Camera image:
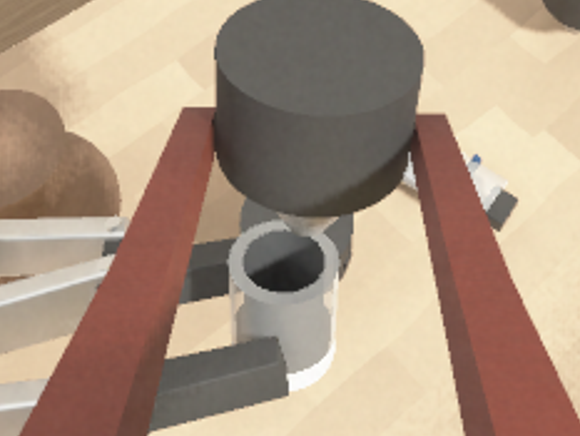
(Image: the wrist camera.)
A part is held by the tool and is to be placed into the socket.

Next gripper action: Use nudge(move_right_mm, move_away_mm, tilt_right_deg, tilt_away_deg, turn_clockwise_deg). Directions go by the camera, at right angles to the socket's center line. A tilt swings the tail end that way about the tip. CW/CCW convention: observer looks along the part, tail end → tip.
nudge(-5.0, 0.4, -2, 2, 0)

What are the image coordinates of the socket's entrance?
(283,260)

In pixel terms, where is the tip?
(306,221)

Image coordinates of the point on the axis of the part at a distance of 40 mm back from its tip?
(317,81)

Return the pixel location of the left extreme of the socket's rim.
(242,259)

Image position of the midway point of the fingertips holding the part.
(314,127)

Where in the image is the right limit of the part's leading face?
(327,222)

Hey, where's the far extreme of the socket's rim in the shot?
(285,229)

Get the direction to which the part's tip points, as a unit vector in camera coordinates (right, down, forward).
[-0.06, 0.83, 0.56]

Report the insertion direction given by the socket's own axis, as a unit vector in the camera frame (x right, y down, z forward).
[-0.03, 0.85, 0.52]

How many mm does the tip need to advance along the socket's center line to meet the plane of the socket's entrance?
12.8 mm
